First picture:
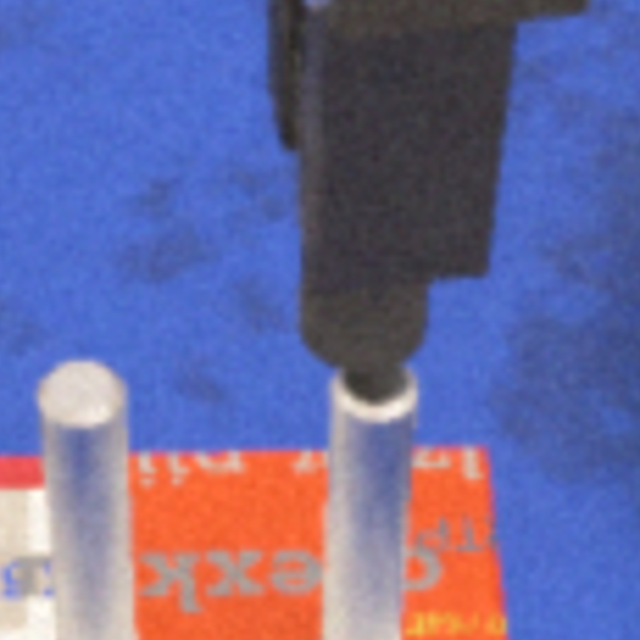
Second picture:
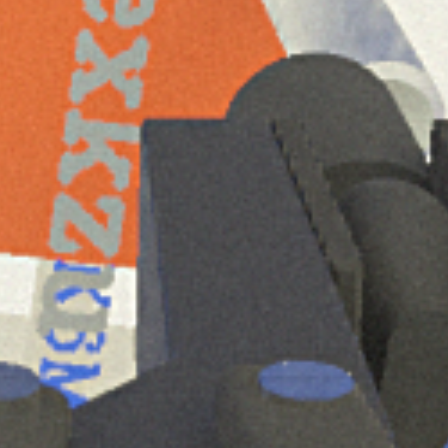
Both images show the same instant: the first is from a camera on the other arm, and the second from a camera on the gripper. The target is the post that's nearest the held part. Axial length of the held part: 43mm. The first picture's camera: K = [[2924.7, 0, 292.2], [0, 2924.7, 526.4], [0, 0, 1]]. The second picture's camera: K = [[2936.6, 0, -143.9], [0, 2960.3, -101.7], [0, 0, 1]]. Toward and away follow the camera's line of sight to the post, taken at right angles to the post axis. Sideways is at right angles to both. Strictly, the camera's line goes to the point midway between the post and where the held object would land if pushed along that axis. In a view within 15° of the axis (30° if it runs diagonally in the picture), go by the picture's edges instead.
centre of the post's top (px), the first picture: (375, 380)
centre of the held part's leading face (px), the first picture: (362, 327)
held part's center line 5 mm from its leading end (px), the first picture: (364, 294)
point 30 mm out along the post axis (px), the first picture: (388, 167)
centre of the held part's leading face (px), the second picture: (311, 138)
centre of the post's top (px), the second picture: (387, 124)
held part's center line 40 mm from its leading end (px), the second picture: (412, 367)
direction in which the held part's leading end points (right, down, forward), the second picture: [0.00, -0.26, 0.97]
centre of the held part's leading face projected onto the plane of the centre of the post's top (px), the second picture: (307, 130)
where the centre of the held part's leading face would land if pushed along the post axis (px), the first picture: (361, 339)
